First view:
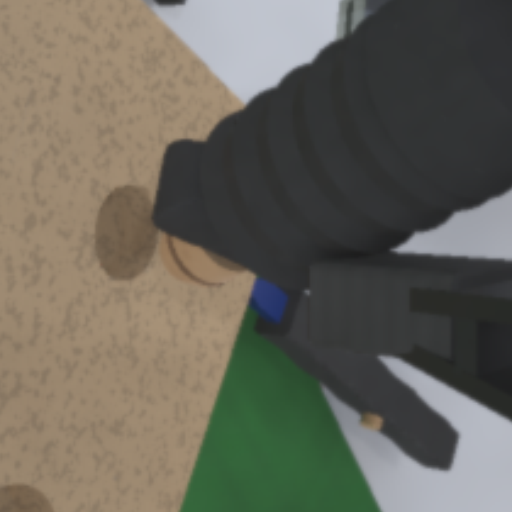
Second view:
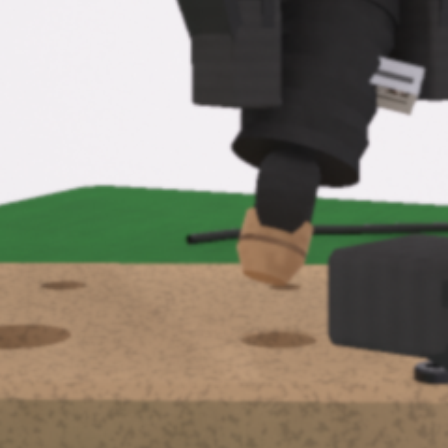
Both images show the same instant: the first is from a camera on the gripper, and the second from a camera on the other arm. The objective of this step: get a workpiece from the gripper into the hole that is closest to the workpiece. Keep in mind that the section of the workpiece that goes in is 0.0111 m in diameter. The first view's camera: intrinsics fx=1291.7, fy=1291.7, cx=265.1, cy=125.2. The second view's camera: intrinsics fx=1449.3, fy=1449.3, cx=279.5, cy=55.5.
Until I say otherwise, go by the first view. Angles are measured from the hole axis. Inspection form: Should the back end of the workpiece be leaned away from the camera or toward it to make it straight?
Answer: The back end should be leaned 16° away from the camera.
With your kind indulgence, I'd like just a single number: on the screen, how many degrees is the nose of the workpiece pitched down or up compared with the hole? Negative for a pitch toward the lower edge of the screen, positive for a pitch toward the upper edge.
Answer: -22°
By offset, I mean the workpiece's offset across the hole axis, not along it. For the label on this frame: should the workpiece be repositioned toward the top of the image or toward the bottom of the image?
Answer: Top
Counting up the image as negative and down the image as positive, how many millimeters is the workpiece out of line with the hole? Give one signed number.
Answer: +2.3 mm
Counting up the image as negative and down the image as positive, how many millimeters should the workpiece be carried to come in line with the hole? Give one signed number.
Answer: -2.3 mm
